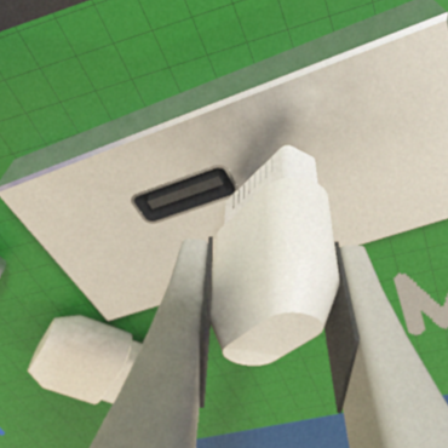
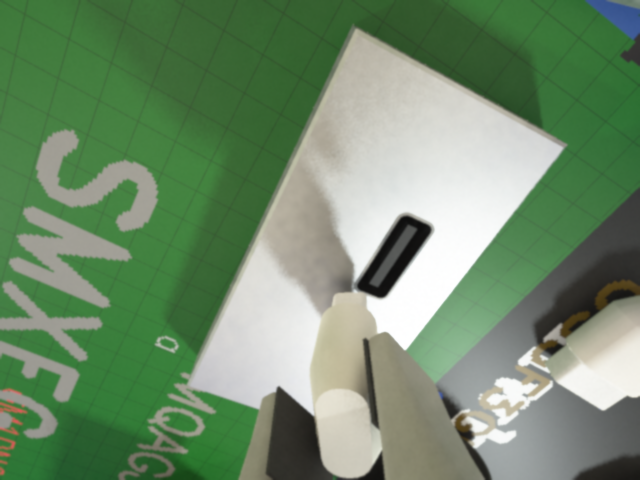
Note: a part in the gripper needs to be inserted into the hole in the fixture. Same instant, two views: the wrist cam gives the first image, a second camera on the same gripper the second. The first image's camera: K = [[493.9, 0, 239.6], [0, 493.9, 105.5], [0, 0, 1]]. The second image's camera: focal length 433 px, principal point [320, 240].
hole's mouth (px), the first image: [184, 195]
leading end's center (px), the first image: [268, 182]
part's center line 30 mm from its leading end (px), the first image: [271, 334]
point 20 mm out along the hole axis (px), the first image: [172, 267]
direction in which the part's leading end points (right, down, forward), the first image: [0.03, -0.64, 0.77]
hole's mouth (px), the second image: [392, 259]
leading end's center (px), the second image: [353, 333]
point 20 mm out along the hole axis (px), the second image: [407, 316]
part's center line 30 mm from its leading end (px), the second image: [344, 431]
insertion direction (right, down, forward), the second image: [0.01, -0.49, 0.87]
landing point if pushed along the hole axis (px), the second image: [352, 318]
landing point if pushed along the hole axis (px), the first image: [267, 166]
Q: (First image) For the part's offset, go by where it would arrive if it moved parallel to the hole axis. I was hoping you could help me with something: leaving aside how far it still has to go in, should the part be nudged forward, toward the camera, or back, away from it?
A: back
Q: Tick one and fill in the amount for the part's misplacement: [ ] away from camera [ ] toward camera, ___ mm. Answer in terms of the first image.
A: Toward camera, 8.8 mm
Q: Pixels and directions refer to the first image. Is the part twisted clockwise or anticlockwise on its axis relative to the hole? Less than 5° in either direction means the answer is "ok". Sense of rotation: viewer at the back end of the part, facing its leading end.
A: anticlockwise
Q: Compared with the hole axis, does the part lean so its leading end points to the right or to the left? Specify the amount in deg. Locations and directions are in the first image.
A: 0°
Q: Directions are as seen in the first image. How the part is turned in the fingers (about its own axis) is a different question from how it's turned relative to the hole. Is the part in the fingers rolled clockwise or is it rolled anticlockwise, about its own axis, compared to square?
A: clockwise
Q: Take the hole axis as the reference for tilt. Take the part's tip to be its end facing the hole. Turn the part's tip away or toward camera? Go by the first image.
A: away
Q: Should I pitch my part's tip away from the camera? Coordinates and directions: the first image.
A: Yes.
